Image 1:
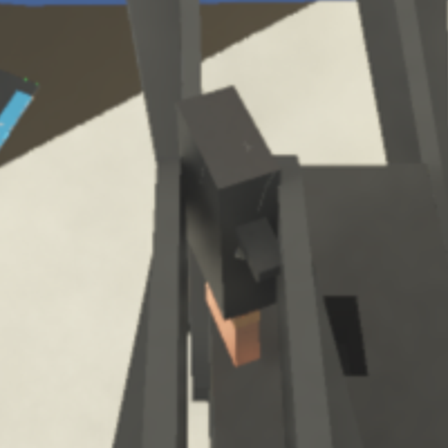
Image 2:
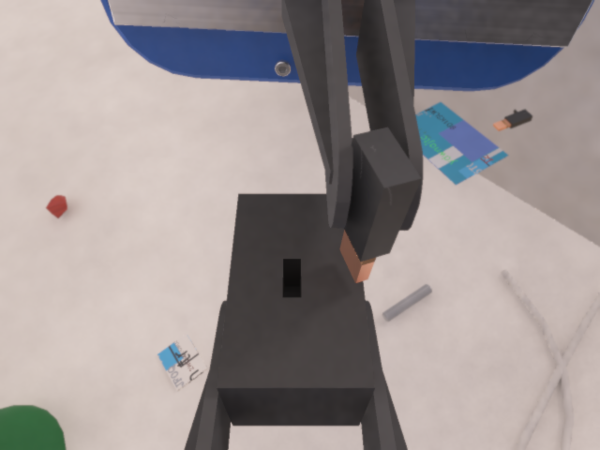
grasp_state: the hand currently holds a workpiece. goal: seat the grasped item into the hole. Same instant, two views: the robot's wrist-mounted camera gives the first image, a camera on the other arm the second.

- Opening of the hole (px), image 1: [345, 334]
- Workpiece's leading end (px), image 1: [232, 330]
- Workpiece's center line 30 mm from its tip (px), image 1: [226, 146]
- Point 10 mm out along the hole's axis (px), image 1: [354, 288]
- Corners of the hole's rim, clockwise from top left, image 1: [322, 295], [356, 295], [368, 376], [332, 376]
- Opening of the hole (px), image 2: [292, 277]
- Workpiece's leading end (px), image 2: [353, 264]
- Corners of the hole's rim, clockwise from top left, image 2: [283, 258], [301, 258], [301, 297], [282, 297]
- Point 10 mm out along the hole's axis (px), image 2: [291, 249]
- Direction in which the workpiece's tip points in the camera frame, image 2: [-0.04, 0.57, 0.82]
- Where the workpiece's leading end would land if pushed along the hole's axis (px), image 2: [351, 273]
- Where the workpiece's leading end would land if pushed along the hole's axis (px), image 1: [232, 344]
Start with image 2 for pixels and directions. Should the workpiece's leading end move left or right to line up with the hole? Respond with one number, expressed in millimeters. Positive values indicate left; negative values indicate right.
12
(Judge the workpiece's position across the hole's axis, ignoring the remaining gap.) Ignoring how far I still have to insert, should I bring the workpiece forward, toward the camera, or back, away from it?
I should bring it forward.
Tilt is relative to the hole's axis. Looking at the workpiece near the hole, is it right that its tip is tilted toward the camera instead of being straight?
No
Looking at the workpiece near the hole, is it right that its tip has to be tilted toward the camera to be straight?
Yes
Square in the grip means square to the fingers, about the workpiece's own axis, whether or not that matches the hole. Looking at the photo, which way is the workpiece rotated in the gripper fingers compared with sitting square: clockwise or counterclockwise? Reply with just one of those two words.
counterclockwise
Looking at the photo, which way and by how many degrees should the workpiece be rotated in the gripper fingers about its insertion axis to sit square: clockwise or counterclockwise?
clockwise, 21°
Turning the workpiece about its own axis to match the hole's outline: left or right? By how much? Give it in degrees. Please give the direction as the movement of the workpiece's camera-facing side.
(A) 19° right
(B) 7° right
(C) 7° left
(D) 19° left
D
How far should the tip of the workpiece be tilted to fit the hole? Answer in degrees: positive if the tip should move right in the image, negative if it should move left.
+3°
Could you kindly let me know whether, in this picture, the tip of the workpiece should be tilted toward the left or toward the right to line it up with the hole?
The tip should be tilted toward the right.
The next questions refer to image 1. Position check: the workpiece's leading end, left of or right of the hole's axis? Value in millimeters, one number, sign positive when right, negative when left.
-12
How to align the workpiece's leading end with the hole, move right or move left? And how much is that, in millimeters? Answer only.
Right, 12 mm
